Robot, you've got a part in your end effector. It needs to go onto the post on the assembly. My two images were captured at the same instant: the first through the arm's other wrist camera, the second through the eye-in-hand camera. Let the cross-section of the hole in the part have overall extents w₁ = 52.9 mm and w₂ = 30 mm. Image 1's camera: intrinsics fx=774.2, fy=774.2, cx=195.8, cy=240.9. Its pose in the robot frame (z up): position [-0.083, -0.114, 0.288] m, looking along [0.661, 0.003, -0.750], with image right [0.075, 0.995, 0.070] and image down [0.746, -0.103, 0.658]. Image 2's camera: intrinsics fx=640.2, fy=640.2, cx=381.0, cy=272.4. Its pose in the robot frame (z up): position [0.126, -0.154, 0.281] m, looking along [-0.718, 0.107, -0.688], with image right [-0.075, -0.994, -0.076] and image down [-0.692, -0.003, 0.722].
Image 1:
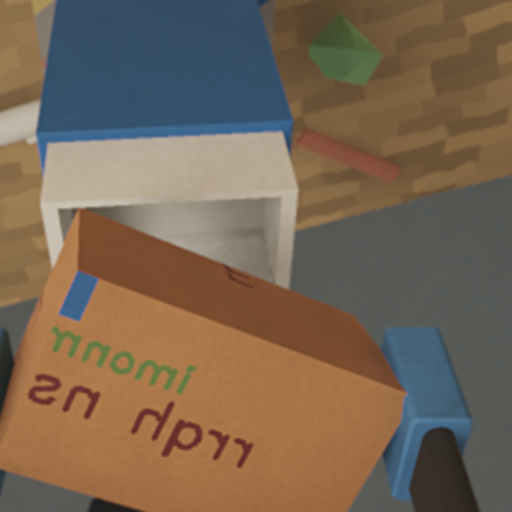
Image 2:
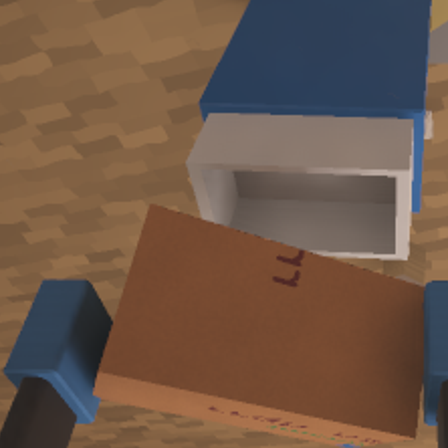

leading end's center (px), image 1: (185, 340)
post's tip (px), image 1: (172, 248)
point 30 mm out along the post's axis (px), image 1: (180, 358)
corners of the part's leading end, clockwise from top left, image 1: (79, 206), (353, 314), (275, 454), (9, 367)
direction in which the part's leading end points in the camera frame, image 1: [-0.13, -0.34, 0.93]
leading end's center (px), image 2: (278, 274)
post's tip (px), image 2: (302, 214)
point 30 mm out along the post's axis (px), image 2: (279, 308)
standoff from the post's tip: 23 mm
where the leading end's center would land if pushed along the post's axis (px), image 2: (296, 204)
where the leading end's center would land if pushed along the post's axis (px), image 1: (178, 258)
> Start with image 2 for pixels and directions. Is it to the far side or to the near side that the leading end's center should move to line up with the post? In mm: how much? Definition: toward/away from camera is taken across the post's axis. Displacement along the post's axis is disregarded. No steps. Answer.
far side, 2 mm
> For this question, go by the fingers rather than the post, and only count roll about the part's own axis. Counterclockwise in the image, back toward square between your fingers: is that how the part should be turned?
Yes
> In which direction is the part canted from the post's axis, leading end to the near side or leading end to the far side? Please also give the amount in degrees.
near side, 21.6 deg
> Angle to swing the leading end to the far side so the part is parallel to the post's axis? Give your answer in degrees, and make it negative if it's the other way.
+21.6
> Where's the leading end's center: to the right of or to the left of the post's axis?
left
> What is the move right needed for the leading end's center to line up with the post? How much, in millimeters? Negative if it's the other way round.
+2
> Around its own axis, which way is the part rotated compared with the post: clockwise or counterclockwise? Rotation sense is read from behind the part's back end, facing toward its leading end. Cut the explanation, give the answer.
clockwise
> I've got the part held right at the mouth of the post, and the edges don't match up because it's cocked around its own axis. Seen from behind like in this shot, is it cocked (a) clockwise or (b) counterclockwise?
a
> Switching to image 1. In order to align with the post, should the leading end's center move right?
no
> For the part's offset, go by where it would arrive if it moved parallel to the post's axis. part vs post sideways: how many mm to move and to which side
1 mm, left
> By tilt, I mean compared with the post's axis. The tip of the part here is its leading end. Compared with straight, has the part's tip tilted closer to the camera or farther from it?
Farther from the camera.
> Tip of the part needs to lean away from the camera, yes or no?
No
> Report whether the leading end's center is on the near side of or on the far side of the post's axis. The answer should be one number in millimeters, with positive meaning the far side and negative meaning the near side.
+3
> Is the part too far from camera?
Yes
